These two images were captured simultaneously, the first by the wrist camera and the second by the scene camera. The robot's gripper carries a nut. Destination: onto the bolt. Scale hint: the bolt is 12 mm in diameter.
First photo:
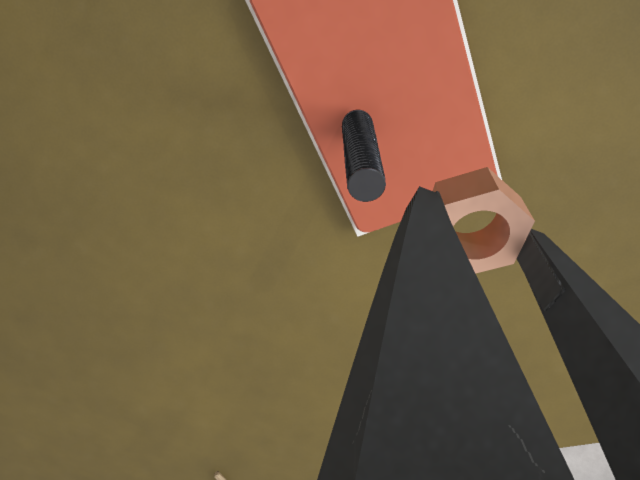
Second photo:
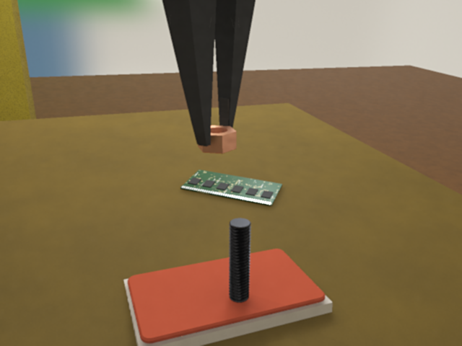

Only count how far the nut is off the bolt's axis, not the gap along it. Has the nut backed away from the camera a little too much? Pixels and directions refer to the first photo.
No

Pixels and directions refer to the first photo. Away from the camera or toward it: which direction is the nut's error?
Toward the camera.

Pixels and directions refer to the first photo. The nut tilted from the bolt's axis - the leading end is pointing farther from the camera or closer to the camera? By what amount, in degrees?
2° farther

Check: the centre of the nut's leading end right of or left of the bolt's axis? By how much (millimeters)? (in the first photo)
23 mm right

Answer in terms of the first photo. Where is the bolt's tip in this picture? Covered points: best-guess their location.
(366, 186)

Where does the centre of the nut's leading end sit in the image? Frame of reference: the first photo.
(469, 210)

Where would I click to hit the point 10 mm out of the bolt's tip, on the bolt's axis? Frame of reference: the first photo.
(369, 203)

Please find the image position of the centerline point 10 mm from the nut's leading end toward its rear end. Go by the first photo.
(479, 235)

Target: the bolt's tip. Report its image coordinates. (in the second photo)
(240, 222)

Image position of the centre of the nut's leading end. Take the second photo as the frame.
(216, 147)

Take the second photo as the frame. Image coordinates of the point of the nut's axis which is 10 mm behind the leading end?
(216, 130)

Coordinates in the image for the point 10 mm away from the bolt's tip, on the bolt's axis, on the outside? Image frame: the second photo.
(240, 205)

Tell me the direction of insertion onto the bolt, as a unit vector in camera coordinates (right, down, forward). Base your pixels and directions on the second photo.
[-0.01, 0.94, 0.33]

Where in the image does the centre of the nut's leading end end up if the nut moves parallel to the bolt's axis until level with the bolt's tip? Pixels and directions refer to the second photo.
(217, 207)

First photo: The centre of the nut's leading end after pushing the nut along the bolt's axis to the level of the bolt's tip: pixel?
(438, 142)
